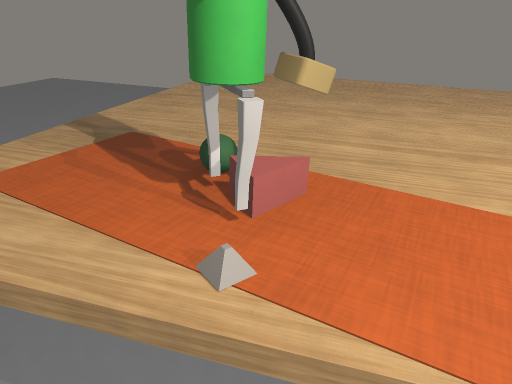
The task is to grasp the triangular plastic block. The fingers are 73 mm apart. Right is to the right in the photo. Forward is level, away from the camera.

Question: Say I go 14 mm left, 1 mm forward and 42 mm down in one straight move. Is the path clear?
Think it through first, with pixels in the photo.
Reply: Path of the gripper's tip: (226, 190) to (212, 225)
Height above the table: 16 mm to -25 mm
After 18 mm, a finger hits the table at (238, 221).
Answer: No.
